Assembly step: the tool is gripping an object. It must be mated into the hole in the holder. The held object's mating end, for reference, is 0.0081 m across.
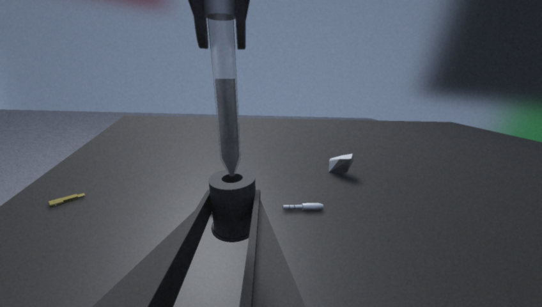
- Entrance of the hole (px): (232, 178)
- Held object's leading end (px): (231, 175)
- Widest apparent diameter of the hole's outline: 21 px
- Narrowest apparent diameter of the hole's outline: 9 px
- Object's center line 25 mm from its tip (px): (227, 113)
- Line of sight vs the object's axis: 64 degrees
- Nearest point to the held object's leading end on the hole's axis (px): (230, 150)
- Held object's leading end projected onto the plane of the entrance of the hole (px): (234, 208)

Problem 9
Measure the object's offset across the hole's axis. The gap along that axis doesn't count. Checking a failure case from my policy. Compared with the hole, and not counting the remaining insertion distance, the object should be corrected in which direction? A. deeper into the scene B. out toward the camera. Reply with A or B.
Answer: A

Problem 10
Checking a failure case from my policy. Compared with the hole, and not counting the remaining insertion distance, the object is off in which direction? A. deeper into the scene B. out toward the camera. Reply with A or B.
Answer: B

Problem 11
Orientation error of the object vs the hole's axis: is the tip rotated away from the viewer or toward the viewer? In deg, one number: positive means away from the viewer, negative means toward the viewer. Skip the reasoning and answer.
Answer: 0

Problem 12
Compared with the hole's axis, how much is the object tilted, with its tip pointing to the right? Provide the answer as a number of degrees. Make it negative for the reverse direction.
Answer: 0

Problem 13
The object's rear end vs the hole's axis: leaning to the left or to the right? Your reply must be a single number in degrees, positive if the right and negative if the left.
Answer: 0
